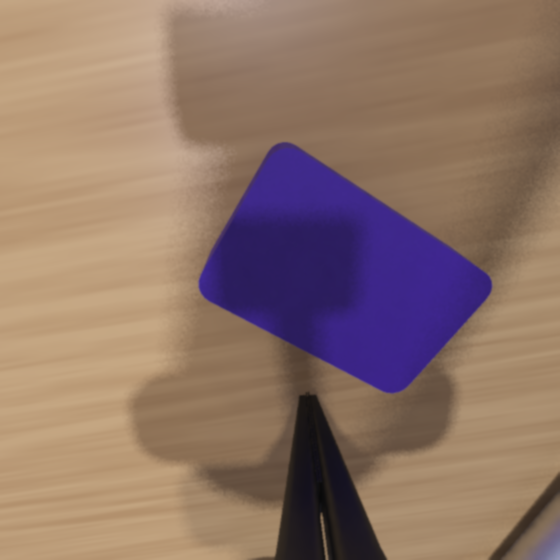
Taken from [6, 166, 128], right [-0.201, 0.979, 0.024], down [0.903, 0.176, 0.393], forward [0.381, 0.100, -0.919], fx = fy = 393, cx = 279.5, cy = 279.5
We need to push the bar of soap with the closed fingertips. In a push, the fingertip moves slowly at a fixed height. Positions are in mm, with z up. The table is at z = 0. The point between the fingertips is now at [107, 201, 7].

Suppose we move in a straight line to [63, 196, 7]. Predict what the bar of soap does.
It slides along with almost no turn.

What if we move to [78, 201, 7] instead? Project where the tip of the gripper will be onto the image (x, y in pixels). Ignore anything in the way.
[325, 344]

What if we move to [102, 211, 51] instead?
[360, 503]

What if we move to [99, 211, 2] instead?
[335, 384]

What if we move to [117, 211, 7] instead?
[325, 429]
